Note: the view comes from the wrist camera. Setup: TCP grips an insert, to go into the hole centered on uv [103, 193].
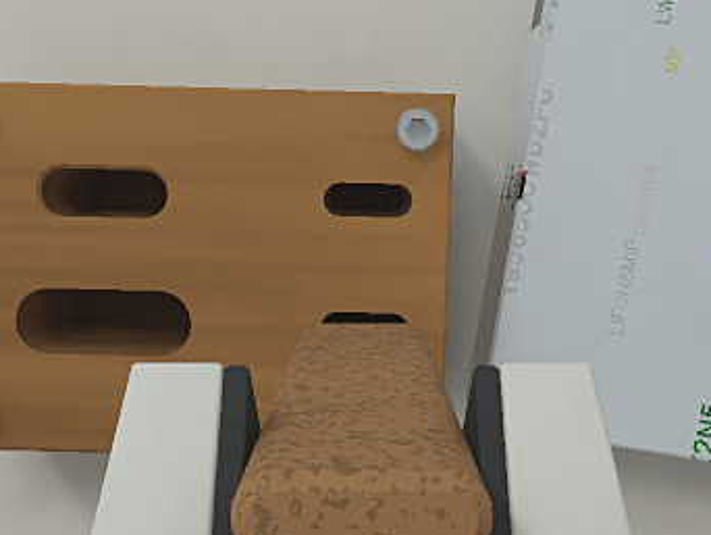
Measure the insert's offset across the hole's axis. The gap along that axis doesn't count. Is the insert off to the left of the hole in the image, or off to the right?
It's off to the right.
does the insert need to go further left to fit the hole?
yes
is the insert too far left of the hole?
no
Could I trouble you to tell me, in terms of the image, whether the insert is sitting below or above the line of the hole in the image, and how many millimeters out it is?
Below, 22.0 mm
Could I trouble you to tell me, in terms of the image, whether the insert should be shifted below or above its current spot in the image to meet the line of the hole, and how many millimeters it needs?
Above, 22.0 mm
